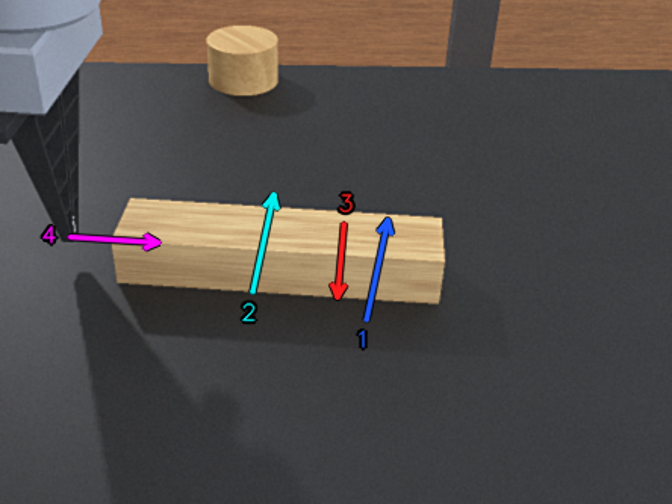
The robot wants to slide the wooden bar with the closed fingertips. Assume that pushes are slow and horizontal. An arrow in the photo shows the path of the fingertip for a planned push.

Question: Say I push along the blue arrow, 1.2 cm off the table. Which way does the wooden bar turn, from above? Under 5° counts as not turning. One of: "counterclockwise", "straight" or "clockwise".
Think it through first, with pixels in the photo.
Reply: The push goes from [366, 319] to [387, 220].
In the photo, it goes mostly up.
The center of mass is at [281, 249].
The push's line passes right of the center of mass.
Pushing up, right of the center of mass, turns it counterclockwise.
Answer: counterclockwise
